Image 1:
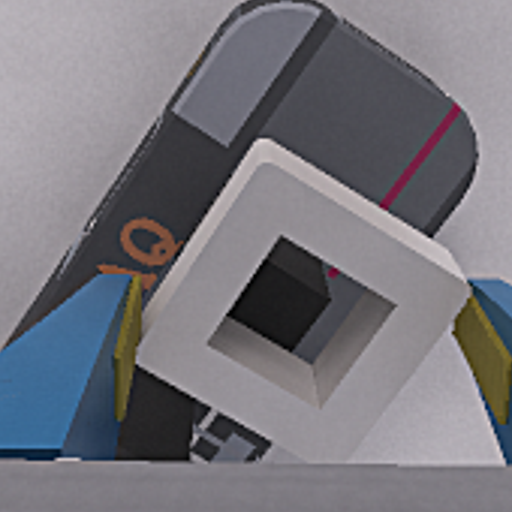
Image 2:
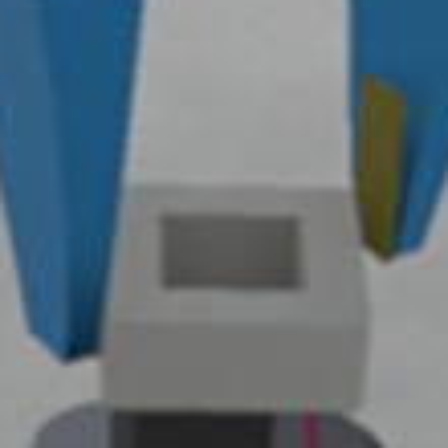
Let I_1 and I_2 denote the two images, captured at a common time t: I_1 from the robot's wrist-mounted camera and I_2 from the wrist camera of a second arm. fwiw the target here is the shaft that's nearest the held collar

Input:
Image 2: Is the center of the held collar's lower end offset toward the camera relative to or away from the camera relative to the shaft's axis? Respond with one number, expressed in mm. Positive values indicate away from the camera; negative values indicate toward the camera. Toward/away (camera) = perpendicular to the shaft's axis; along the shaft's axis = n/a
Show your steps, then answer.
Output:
Image 2: leading end at (227, 338), shaft at (204, 372)
Image 1: leading end at (294, 286), shaft at (246, 315)
Let g be the gap along the axis, d the offset away from image 2's camera, and s the offset to the right in image 2
s ≈ 2.2 mm
In image 2 it looks 3.6 mm out along the axis: 0.83 g + 0.56 d = 3.6
In image 1 it looks -3.2 mm out along the axis: 0.41 g - 0.71 d + 0.57 s = -3.2
Solving: g = 0.1 mm, d = 6.3 mm
=> 6.3
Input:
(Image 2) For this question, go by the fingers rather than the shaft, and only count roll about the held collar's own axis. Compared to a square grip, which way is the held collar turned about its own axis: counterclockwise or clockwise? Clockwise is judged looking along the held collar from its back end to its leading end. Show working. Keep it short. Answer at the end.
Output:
Across its leading end, its midline runs from (99, 336) to (355, 341)
Square in the fingers, that would run from (118, 374) to (331, 304)
So it's rolled about 32° clockwise
=> Clockwise
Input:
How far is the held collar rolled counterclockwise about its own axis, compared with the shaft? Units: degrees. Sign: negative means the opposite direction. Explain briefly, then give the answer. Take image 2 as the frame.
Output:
Across its leading end, its midline runs from (99, 336) to (355, 341)
Matched to the shaft, that would run from (99, 334) to (355, 343)
So it's rolled about 2° counterclockwise
=> 2
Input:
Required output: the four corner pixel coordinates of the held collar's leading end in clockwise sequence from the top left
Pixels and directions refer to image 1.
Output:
(260, 132), (454, 253), (325, 427), (137, 318)
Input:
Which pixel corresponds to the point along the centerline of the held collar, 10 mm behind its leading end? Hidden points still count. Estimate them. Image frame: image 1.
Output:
(300, 322)
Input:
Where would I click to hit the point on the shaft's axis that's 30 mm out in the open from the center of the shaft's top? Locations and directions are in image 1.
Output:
(253, 455)
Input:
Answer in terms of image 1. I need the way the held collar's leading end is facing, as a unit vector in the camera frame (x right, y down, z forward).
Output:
[0.00, -0.26, 0.96]
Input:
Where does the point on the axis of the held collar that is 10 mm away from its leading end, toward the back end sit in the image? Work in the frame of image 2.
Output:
(232, 257)
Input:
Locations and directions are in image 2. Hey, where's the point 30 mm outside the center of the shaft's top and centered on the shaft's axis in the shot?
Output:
(217, 114)
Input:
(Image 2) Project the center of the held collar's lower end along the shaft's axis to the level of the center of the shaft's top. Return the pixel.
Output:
(227, 339)
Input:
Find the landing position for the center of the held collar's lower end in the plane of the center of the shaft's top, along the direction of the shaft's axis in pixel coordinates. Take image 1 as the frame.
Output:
(294, 286)
